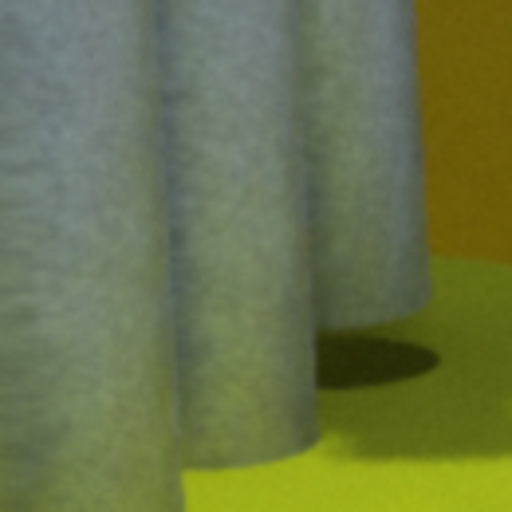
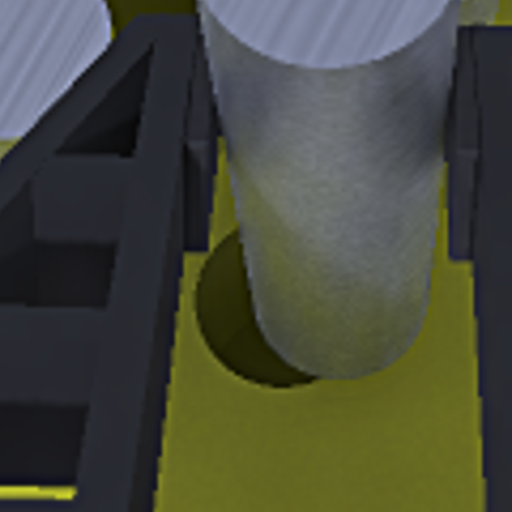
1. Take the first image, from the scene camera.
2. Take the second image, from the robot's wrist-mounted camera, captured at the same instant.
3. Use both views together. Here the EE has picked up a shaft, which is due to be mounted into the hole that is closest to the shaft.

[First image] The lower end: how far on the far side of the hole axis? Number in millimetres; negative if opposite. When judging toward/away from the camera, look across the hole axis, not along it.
+5
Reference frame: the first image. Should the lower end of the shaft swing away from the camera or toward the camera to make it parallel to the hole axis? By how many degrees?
toward, 1.4°
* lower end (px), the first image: [320, 301]
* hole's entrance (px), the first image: [326, 363]
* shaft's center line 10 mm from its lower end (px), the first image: [312, 168]
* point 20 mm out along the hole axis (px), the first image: [312, 91]
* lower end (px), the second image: [340, 294]
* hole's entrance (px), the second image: [283, 300]
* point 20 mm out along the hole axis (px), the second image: [280, 243]
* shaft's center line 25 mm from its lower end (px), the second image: [337, 214]
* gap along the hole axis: 3 mm
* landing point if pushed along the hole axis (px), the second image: [340, 303]
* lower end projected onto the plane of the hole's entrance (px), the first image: [323, 346]
